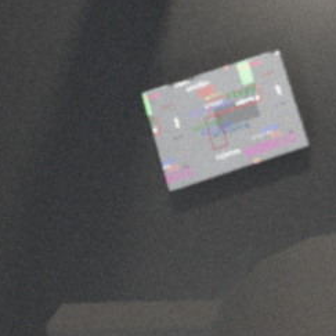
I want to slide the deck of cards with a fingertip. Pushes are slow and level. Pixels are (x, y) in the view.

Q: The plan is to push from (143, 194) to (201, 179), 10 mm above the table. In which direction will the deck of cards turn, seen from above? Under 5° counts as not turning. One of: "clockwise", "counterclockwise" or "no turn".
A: counterclockwise

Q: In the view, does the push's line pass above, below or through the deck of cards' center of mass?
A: Below it

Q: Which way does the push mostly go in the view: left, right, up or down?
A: right
